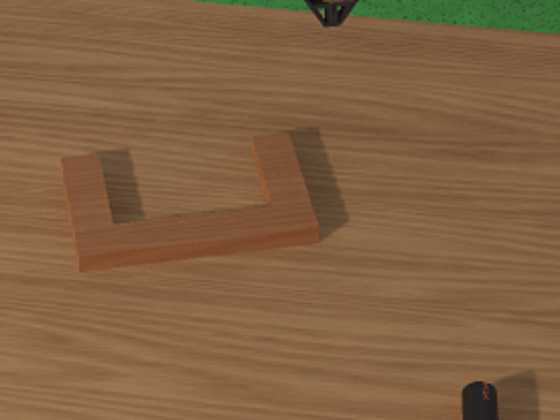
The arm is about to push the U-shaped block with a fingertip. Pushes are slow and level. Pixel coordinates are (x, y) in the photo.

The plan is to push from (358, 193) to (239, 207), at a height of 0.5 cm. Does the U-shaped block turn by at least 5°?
No
